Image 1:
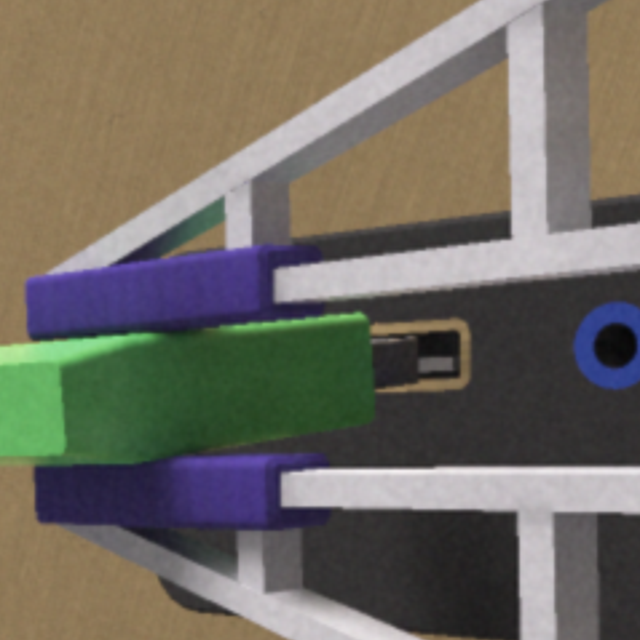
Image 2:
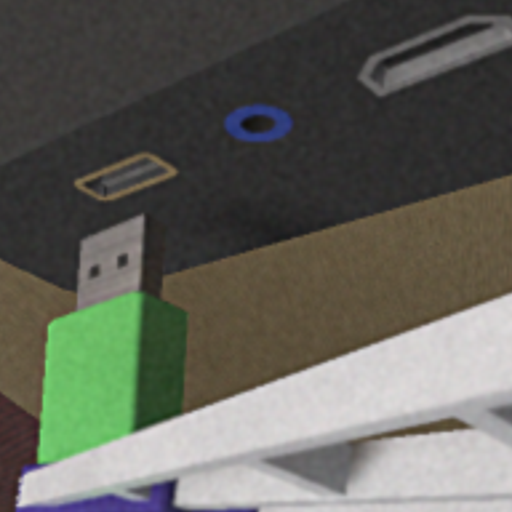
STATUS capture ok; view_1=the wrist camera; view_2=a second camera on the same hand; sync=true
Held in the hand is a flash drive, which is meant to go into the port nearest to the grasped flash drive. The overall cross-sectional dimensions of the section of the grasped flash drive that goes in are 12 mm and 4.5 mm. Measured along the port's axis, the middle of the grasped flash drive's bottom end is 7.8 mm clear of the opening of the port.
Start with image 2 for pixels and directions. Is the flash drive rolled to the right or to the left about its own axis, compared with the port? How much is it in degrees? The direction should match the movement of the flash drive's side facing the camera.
Left, 1°
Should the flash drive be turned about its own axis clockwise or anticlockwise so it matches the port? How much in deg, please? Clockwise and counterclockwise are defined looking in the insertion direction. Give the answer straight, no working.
Clockwise, 1°
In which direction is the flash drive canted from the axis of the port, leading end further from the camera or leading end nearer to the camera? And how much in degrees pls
0°
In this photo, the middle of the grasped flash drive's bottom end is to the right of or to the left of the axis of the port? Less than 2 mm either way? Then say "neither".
neither
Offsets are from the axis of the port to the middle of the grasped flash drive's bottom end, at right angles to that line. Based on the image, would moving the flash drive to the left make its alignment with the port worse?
No
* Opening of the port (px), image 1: [406, 357]
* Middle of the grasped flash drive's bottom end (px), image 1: [365, 363]
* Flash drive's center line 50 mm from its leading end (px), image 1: [8, 409]
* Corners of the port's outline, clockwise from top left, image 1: [354, 336], [460, 329], [461, 378], [355, 383]
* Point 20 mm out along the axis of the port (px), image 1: [280, 364]
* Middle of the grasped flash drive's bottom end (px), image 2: [122, 231]
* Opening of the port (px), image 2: [124, 177]
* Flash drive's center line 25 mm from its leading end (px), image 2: [110, 408]
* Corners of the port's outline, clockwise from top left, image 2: [80, 183], [146, 156], [170, 171], [104, 197]
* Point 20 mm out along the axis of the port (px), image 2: [105, 317]
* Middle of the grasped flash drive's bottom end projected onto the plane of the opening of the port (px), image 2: [130, 177]
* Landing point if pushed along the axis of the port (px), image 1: [412, 361]
